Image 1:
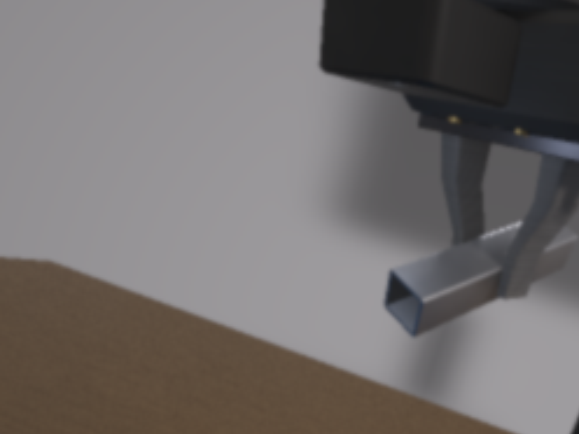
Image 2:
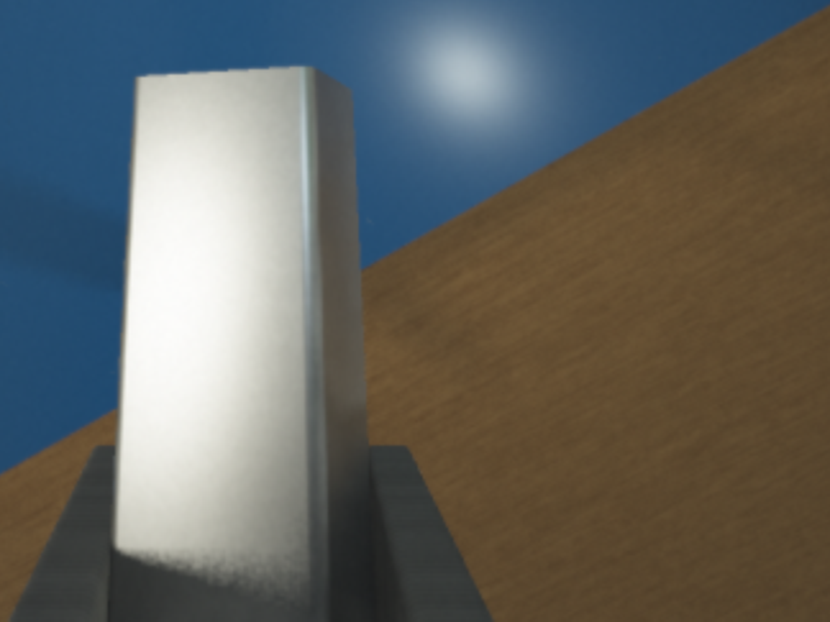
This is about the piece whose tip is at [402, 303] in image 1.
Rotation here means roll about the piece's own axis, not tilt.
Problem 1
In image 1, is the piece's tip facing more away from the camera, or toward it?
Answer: Toward

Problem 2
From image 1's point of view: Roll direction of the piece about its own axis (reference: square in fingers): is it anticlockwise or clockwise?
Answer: Clockwise

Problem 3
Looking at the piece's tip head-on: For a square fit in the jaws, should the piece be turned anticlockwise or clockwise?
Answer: Anticlockwise
